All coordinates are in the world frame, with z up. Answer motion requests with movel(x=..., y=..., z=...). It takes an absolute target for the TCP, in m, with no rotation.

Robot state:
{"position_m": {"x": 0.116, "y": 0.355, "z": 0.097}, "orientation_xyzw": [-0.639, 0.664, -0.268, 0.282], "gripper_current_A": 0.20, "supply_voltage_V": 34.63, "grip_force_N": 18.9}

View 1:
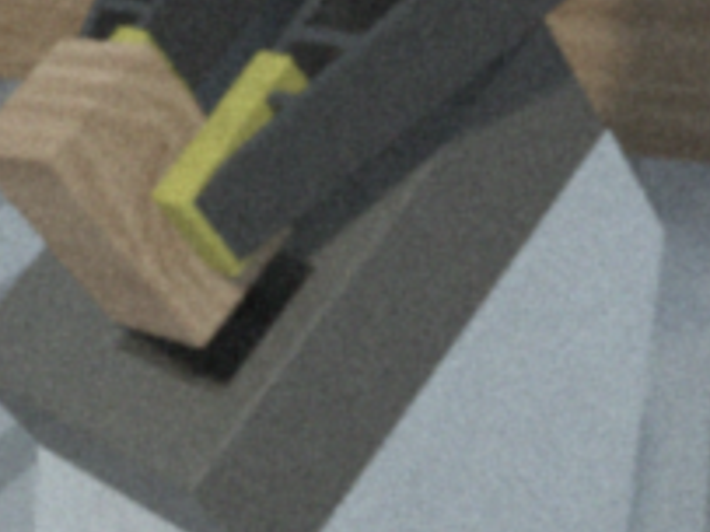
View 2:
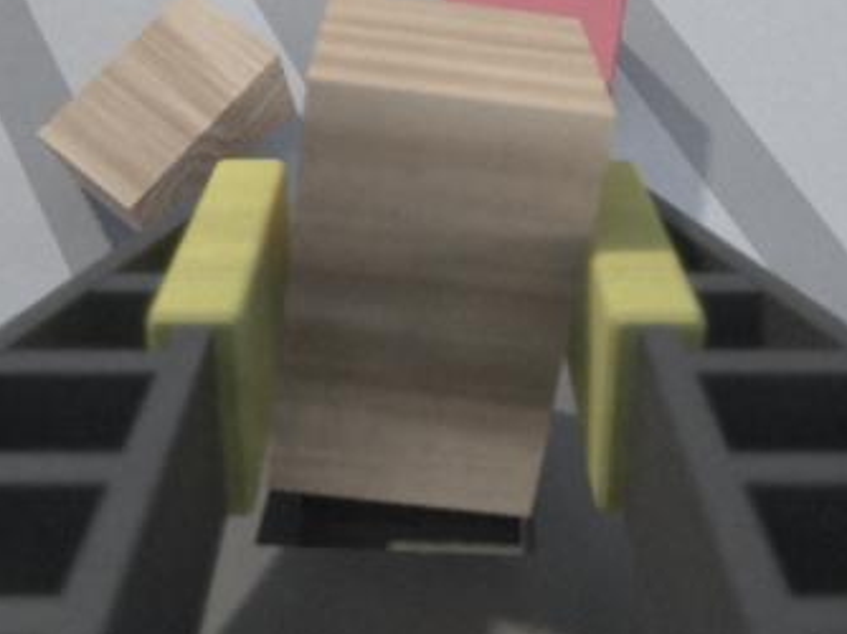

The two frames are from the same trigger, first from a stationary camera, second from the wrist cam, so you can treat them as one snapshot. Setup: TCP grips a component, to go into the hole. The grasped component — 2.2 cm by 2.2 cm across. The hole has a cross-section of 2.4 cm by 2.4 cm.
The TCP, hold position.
movel(x=0.116, y=0.355, z=0.097)
